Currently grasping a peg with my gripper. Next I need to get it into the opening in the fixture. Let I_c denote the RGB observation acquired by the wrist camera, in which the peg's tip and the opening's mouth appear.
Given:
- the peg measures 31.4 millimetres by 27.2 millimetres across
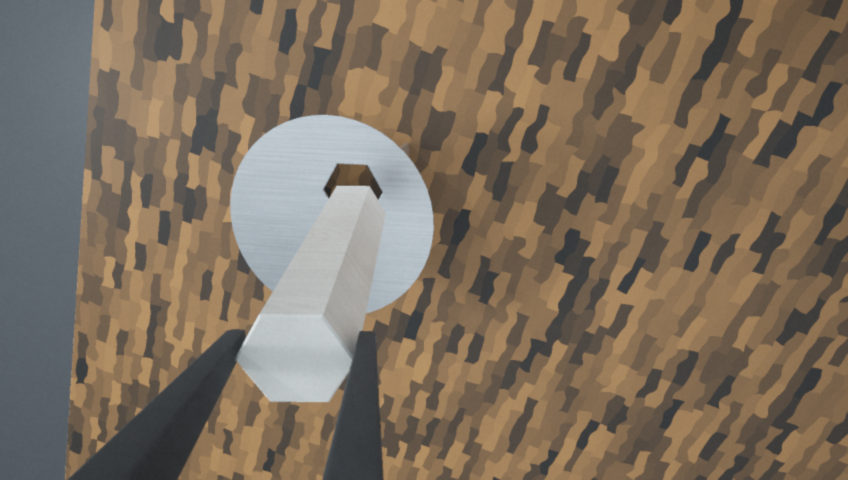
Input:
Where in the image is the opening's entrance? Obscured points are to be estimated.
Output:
(352, 191)
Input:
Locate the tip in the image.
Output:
(354, 212)
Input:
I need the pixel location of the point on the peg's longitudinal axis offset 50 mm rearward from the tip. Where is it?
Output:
(338, 252)
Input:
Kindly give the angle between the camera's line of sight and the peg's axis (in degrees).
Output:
20.0 degrees
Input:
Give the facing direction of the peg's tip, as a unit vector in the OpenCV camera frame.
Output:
[-0.01, -0.37, 0.93]
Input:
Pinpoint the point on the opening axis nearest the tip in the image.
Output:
(328, 209)
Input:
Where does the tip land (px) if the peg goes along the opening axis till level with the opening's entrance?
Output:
(374, 193)
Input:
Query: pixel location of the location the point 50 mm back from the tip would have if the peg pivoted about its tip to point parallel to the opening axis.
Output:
(321, 243)
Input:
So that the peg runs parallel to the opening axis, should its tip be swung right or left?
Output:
right
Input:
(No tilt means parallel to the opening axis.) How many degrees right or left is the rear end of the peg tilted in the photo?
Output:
7.3° right.
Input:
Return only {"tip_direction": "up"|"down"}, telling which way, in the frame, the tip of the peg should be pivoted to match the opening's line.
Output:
{"tip_direction": "down"}
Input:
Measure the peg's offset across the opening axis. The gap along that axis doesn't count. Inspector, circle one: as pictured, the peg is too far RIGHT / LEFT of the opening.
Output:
Right
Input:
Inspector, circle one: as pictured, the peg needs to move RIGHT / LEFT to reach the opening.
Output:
Left
